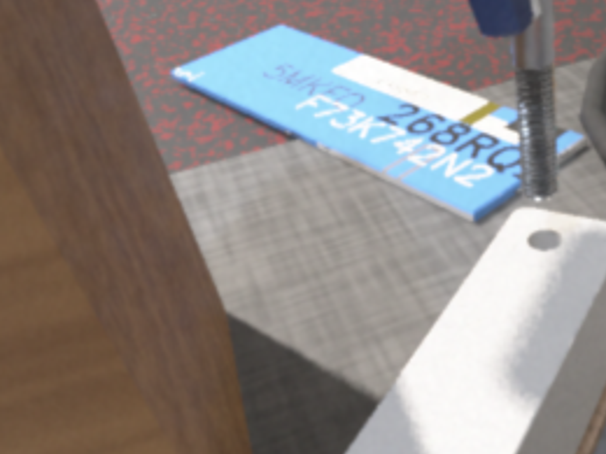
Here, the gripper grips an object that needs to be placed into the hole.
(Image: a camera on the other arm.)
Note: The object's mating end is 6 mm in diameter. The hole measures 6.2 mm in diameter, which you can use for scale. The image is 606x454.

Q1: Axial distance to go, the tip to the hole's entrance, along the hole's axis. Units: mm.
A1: 11.3 mm
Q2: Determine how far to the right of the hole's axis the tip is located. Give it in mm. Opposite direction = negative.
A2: -0.4
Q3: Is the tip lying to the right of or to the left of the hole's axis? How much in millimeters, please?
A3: left, 0.4 mm
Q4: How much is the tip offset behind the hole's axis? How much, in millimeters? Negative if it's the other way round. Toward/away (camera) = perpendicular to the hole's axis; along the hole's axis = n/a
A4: -2.3
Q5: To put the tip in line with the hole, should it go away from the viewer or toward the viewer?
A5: away
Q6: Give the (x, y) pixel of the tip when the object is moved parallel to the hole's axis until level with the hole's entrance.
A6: (542, 248)
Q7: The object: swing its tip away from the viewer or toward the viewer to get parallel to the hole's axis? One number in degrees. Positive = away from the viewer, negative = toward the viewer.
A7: 2
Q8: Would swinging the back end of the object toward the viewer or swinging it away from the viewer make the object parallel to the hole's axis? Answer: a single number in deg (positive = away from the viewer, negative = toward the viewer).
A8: -2
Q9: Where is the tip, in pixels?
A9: (540, 190)
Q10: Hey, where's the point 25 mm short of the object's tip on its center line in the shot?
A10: (532, 31)
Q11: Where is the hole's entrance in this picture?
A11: (544, 239)
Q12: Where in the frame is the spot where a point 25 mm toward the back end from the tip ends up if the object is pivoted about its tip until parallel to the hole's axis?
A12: (532, 33)
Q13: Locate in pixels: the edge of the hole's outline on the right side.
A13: (563, 239)
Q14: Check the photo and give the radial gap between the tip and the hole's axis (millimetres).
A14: 2.3 mm
